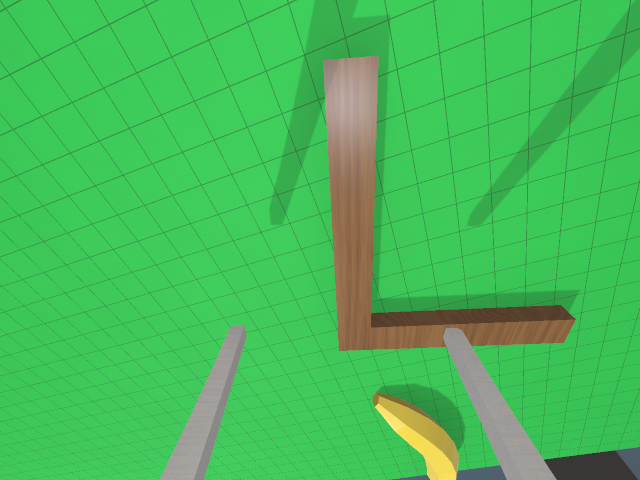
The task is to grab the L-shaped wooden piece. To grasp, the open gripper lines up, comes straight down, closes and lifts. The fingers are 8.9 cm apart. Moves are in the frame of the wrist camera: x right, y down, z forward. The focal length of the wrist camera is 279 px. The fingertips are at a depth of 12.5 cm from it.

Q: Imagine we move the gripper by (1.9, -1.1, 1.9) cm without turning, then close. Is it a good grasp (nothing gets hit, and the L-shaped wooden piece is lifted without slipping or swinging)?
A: No.

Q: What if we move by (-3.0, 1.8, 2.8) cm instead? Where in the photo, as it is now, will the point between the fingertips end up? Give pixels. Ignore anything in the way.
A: (285, 347)
